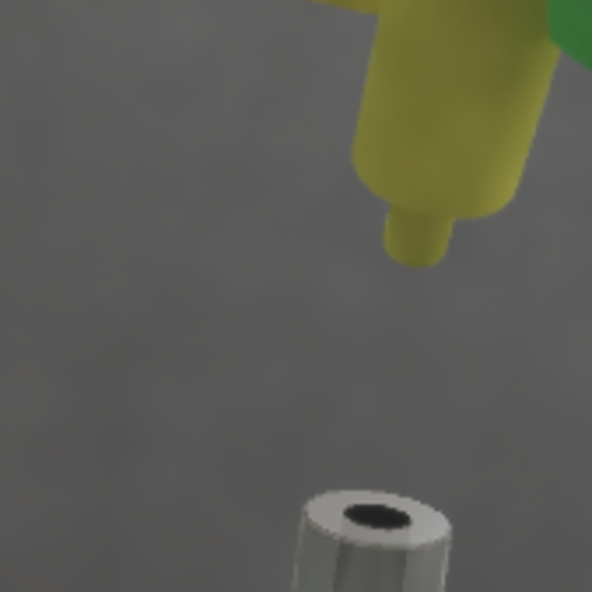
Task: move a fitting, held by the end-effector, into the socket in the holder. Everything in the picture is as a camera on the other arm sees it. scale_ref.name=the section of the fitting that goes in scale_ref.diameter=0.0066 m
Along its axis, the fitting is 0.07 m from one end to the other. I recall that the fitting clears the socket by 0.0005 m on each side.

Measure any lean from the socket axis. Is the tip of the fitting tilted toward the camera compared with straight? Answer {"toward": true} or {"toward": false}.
{"toward": false}
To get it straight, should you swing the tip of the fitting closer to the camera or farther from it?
closer
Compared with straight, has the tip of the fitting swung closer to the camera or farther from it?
farther
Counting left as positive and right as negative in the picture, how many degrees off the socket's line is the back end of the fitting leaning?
-5°
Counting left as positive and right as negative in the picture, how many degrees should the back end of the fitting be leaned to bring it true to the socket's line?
5°
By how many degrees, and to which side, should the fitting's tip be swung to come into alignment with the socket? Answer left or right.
5 degrees, right
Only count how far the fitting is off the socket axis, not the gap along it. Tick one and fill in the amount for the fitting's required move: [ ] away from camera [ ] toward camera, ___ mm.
Away from camera, 2.6 mm
